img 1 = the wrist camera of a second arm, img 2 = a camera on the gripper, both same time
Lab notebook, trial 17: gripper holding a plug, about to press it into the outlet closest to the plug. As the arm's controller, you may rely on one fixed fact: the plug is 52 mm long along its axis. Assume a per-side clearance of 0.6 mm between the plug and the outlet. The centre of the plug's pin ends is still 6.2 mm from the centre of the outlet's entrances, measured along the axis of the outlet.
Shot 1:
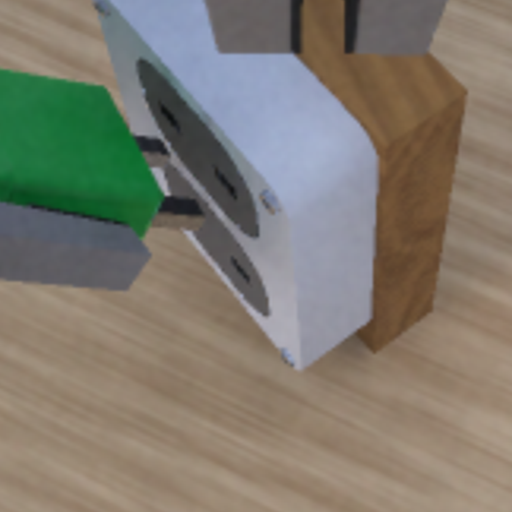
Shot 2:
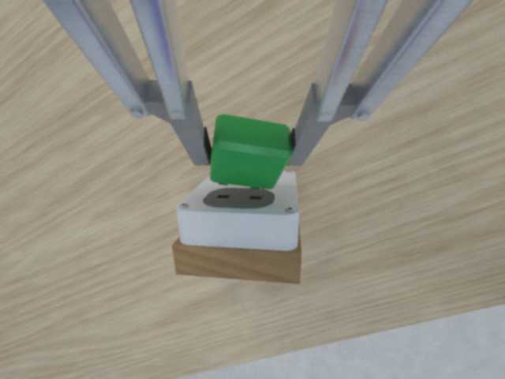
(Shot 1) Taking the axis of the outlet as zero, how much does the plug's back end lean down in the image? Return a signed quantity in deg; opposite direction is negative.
-33.3

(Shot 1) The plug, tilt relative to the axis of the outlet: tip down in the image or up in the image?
Down

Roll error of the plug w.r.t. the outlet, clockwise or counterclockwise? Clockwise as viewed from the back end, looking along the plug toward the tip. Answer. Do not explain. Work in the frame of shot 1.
Counterclockwise

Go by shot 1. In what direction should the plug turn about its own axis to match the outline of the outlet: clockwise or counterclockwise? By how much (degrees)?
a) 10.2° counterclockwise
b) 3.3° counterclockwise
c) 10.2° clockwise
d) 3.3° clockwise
c

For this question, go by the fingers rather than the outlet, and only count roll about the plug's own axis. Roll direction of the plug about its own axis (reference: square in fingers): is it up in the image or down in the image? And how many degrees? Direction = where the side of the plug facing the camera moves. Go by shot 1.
2.6° down

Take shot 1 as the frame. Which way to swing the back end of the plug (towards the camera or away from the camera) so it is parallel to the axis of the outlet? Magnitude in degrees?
26.9° away

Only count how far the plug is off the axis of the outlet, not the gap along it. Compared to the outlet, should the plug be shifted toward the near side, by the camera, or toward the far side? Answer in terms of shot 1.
Toward the near side, 5 mm.

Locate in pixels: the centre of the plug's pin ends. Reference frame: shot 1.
(181, 183)

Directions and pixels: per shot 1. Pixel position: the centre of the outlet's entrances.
(197, 149)

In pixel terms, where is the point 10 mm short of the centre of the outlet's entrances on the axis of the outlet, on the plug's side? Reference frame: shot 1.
(159, 173)

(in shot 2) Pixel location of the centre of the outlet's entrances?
(239, 197)

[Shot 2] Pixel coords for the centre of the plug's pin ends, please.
(239, 184)

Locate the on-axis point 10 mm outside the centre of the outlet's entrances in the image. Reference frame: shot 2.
(238, 182)

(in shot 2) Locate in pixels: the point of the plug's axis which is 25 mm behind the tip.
(245, 163)

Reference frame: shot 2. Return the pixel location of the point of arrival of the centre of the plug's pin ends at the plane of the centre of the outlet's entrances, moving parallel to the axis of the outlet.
(239, 193)

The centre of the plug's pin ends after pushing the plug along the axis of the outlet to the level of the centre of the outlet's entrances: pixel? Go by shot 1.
(203, 169)

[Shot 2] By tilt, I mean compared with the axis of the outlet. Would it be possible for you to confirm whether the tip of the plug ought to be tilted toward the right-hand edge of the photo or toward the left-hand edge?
It ought to be tilted toward the right-hand edge.

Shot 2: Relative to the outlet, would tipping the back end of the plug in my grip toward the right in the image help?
No
